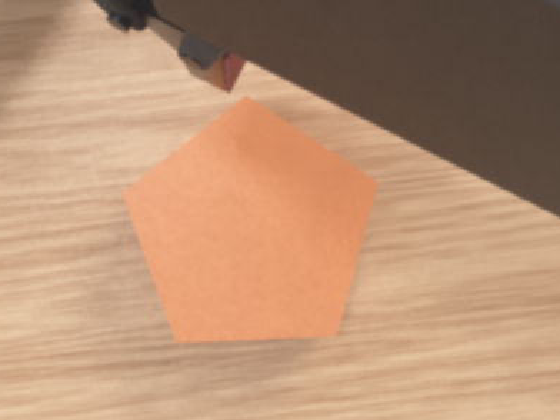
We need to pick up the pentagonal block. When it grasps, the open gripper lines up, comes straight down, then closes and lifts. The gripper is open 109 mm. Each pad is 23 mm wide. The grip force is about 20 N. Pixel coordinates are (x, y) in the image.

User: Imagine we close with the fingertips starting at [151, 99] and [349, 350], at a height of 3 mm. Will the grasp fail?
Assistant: No.
